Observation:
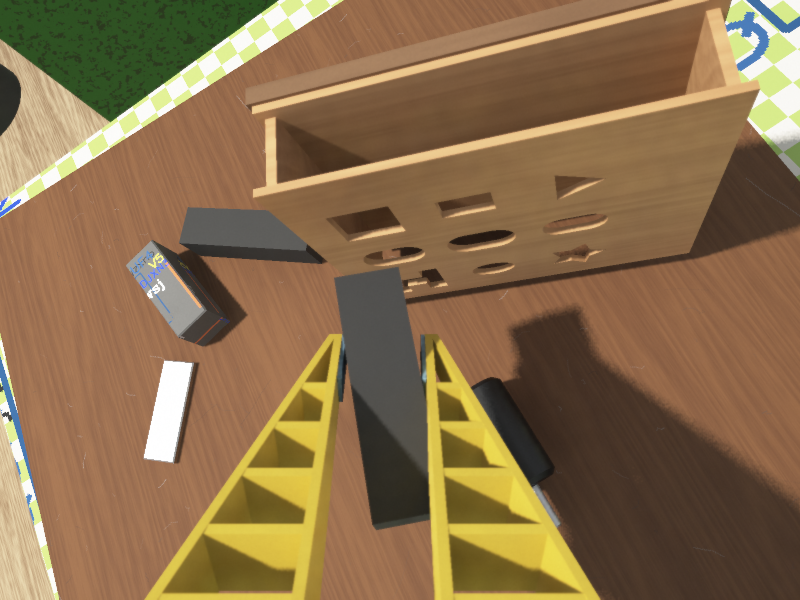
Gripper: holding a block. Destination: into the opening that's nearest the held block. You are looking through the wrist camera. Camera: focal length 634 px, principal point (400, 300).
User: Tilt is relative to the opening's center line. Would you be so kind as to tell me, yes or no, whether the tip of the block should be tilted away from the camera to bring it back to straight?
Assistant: No
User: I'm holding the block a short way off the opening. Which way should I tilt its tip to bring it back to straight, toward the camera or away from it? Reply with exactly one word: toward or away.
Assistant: toward
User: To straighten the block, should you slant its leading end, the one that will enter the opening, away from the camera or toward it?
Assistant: toward
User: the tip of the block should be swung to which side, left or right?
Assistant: right
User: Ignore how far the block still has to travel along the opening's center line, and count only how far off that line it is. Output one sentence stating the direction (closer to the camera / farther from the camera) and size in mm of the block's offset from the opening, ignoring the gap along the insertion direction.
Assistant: The block is 1.6 mm closer to the camera.
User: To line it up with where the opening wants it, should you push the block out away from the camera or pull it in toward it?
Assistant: Push out
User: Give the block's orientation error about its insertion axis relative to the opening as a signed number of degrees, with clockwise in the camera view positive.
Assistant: 15.8°
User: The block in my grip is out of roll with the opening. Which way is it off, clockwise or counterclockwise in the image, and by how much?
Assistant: Clockwise, by 15.8°.
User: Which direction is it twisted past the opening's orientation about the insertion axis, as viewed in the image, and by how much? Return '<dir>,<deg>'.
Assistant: clockwise,15.8
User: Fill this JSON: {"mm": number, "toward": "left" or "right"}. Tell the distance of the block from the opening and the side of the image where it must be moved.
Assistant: {"mm": 0.7, "toward": "right"}
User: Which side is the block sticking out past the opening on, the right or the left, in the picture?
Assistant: left
